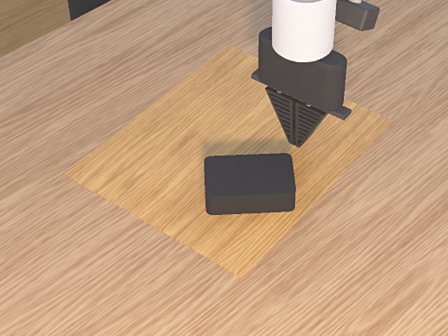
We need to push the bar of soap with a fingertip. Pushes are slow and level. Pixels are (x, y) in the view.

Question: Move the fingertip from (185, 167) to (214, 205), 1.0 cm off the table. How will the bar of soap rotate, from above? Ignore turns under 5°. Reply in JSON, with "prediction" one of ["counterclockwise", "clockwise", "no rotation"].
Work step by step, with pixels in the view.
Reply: In the view, it goes mostly down.
The center of mass is at (249, 183).
The push's line passes left of the center of mass.
Pushing down, left of the center of mass, turns it counterclockwise.
Answer: {"prediction": "counterclockwise"}
